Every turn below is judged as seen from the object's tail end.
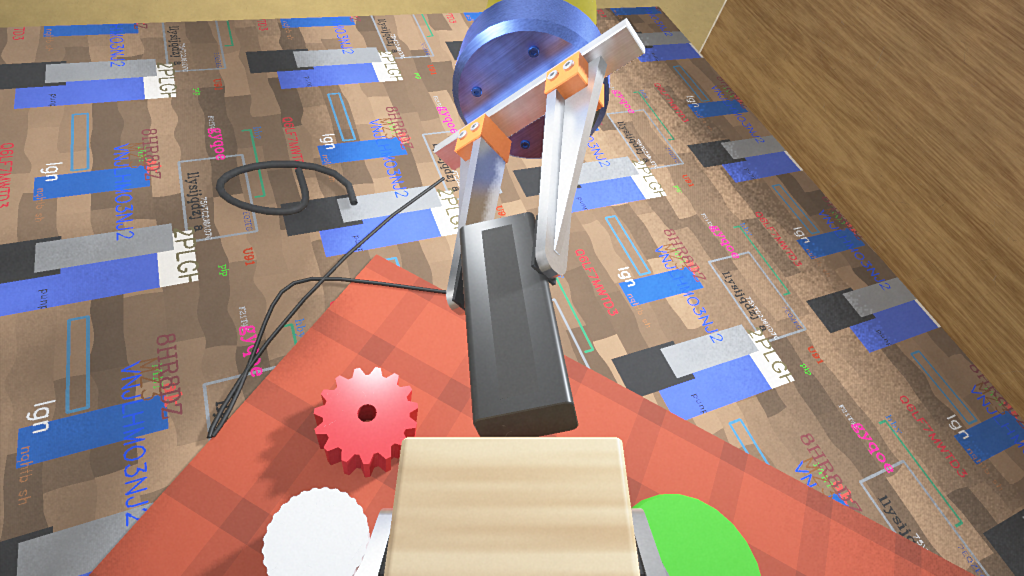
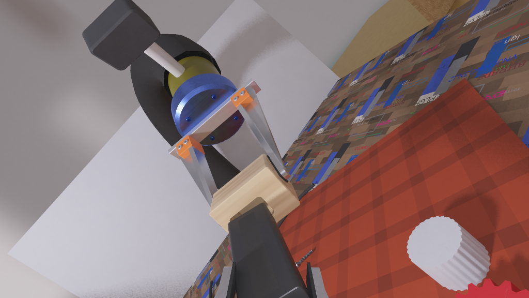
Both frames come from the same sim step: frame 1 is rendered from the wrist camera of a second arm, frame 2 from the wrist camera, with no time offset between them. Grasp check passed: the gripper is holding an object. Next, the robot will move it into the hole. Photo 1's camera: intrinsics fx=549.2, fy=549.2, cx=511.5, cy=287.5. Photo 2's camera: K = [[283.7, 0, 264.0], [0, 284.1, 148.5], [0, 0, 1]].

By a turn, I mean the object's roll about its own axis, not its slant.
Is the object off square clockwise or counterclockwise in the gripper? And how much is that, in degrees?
29° counterclockwise
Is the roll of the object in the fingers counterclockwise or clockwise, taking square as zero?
Counterclockwise
